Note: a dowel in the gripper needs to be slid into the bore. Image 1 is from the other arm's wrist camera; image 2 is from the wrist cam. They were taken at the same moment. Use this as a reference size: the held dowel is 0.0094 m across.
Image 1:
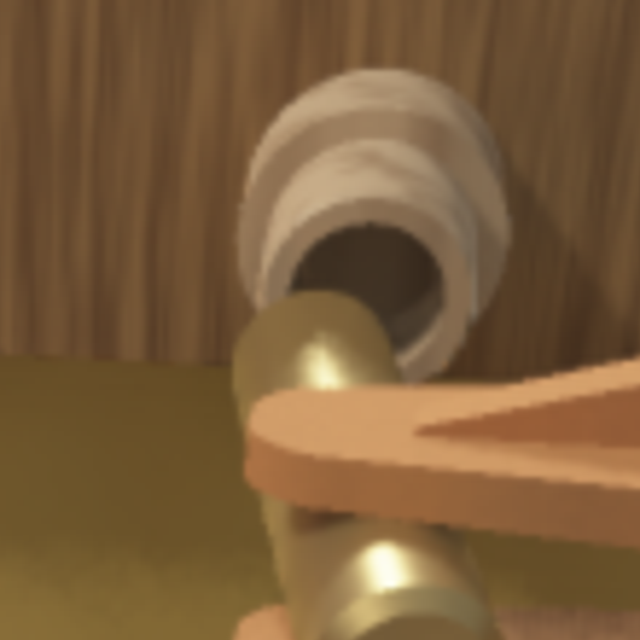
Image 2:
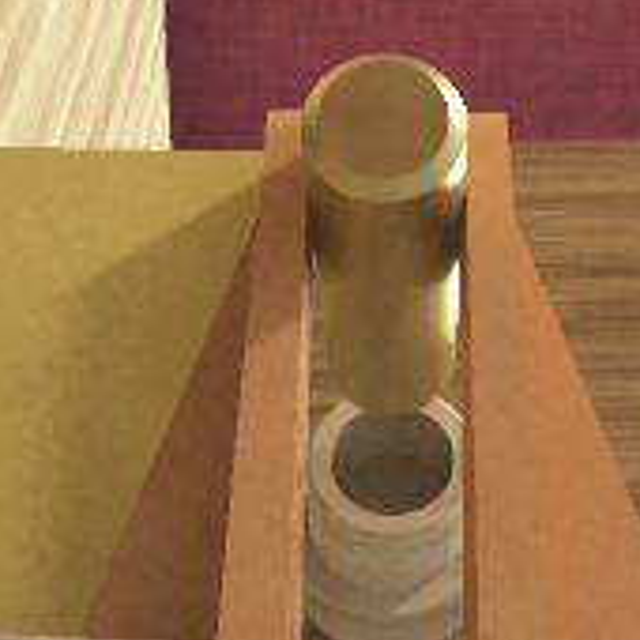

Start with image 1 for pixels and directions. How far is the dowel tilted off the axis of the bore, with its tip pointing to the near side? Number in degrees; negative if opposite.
1
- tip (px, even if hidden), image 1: (309, 361)
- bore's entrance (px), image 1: (366, 299)
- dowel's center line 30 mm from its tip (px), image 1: (380, 586)
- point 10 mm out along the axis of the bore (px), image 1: (361, 355)
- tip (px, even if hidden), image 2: (391, 360)
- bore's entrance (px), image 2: (392, 459)
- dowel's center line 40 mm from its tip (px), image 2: (383, 121)
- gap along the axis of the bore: 11 mm
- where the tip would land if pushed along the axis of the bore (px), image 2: (390, 425)
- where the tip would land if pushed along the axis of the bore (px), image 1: (317, 300)
